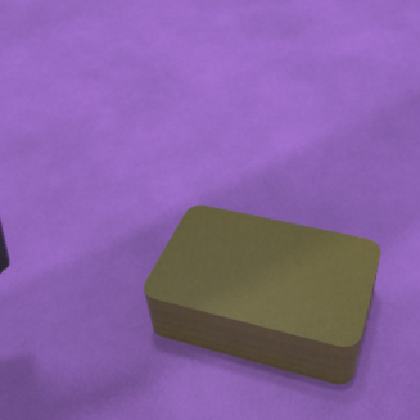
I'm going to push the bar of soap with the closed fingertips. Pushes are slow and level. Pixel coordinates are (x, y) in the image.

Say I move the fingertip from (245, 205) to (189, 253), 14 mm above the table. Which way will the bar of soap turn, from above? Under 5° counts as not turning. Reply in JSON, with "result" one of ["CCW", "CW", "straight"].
{"result": "CCW"}
